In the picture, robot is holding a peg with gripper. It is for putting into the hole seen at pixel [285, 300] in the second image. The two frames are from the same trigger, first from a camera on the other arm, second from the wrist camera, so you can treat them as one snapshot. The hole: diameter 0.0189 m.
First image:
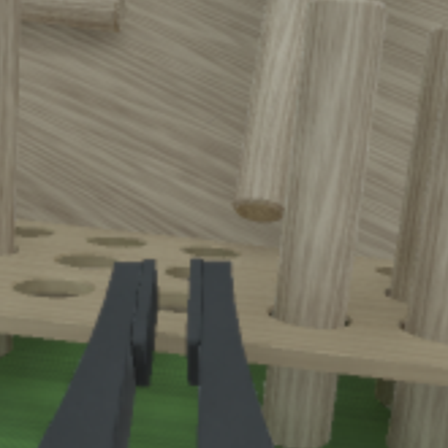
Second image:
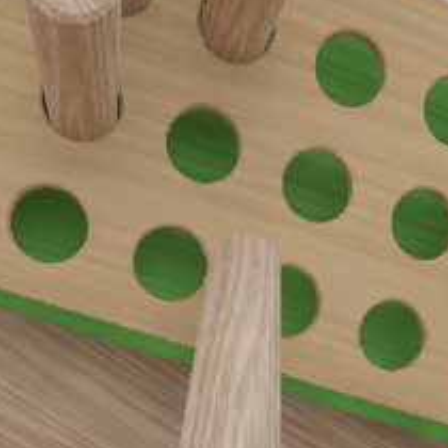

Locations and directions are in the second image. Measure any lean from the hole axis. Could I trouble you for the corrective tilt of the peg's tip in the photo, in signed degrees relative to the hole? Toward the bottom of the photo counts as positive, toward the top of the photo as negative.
+30°
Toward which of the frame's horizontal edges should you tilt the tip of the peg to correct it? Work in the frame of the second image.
Toward the bottom edge
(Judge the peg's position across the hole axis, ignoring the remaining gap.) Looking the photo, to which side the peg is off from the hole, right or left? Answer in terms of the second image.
Left
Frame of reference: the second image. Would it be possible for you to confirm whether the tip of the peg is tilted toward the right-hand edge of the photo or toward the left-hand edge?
It is tilted toward the right-hand edge.
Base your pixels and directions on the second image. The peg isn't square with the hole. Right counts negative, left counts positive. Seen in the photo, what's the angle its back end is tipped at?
10°
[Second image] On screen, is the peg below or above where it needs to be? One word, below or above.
above
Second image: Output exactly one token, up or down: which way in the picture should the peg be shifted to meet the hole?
down
